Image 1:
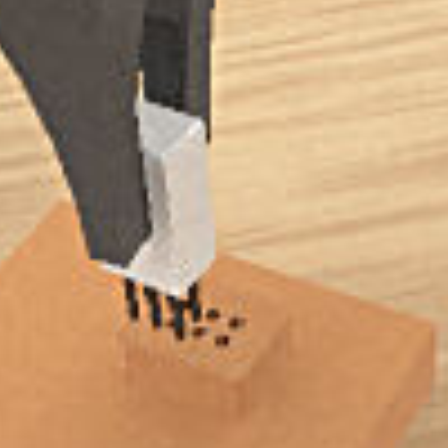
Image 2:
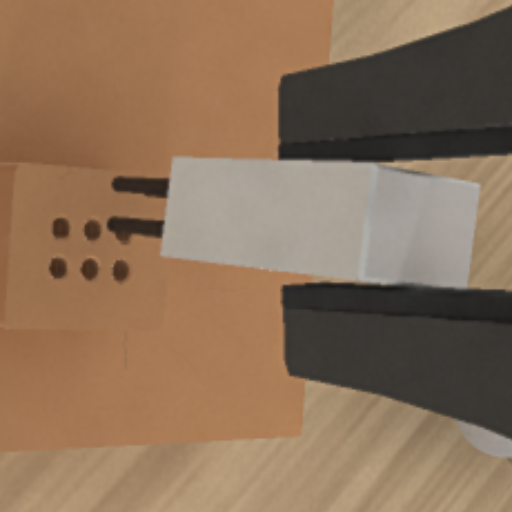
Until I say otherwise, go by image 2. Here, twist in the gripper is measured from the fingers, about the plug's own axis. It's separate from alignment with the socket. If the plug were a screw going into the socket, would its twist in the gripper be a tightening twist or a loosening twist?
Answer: It would be a tightening twist of 8 degrees.
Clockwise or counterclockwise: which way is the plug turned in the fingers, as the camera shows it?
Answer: clockwise
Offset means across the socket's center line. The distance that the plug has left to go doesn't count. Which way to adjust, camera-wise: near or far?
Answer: Near.
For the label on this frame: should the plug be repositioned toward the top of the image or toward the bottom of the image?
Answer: Bottom
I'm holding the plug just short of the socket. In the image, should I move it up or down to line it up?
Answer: down
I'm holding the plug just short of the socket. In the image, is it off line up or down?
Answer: up
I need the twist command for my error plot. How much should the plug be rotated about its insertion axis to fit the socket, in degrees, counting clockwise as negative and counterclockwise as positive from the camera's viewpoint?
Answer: 3°
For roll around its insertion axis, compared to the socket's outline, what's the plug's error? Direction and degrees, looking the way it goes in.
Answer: Clockwise 3°
